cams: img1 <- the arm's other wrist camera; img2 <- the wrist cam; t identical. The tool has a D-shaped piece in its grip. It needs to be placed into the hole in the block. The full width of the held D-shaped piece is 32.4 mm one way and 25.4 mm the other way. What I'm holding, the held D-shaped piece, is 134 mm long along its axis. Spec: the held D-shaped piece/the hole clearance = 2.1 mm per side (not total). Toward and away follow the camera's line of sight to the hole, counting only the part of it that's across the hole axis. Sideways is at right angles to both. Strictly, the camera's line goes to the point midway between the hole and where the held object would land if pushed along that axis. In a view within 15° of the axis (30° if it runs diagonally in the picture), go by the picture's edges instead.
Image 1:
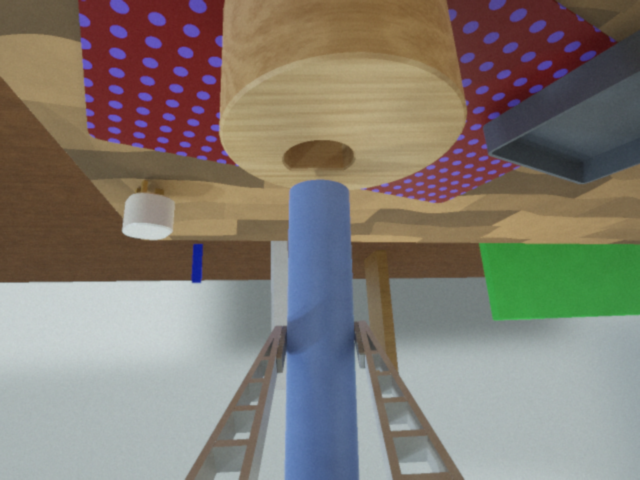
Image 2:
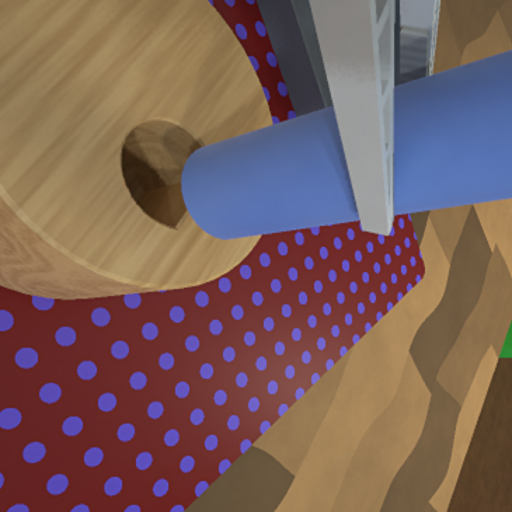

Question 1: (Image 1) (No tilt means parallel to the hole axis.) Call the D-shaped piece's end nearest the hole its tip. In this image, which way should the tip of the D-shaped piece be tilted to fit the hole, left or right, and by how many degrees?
Left, 2.2 degrees

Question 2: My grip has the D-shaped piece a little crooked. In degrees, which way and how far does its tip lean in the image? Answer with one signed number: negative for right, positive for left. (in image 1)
-2.2°

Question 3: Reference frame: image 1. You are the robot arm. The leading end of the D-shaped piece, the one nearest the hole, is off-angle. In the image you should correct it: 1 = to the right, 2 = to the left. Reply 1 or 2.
2

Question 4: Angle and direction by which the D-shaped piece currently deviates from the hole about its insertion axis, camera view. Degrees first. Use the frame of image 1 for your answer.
5.7° counterclockwise

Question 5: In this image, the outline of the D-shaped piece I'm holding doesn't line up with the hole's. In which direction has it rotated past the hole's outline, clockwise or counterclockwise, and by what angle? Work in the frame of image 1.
Counterclockwise, 5.7°.

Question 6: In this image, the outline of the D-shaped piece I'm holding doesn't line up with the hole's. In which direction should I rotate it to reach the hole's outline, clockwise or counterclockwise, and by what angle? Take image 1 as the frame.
Clockwise, 5.7°.

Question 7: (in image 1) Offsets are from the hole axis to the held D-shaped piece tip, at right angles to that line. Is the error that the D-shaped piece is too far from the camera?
Yes

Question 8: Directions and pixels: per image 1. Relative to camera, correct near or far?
Near
